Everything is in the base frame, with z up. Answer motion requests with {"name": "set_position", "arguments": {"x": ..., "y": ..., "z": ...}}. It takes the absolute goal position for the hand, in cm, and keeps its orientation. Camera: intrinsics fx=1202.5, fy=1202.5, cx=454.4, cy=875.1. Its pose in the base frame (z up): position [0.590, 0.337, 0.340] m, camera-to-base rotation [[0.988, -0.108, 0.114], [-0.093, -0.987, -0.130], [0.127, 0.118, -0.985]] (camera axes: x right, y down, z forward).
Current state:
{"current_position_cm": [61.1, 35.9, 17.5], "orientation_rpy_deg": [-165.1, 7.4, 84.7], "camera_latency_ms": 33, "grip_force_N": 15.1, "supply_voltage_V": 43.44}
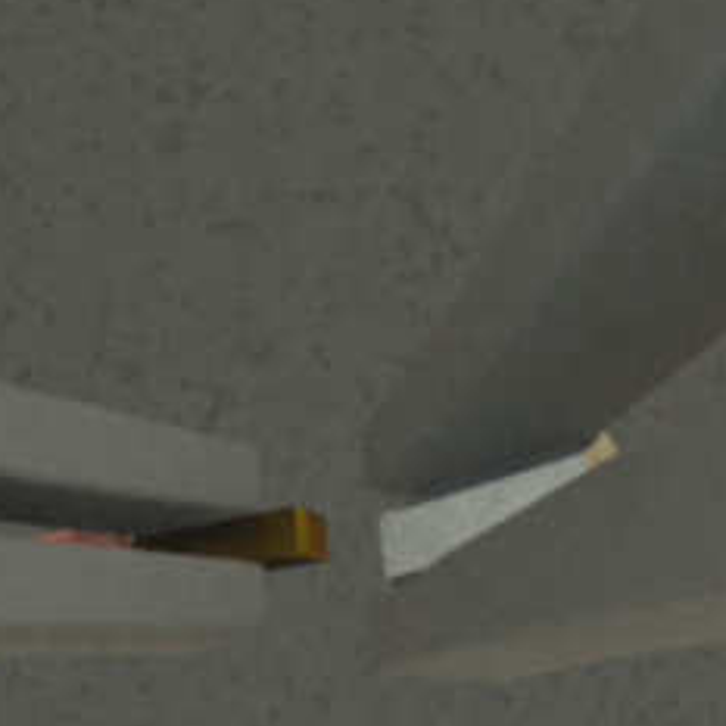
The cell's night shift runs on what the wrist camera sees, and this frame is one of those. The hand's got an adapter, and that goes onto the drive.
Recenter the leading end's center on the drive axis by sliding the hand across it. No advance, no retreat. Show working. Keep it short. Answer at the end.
Now at [61.1, 35.9, 17.5]
Move by [-0.4, 0.4, 0.5]
x: 61.1 - 0.4 = 60.7
y: 35.9 + 0.4 = 36.3
z: 17.5 + 0.5 = 18.0
So: {"name": "set_position", "arguments": {"x": 60.7, "y": 36.3, "z": 18.0}}

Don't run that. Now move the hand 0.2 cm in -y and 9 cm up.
{"name": "set_position", "arguments": {"x": 61.1, "y": 35.7, "z": 26.5}}
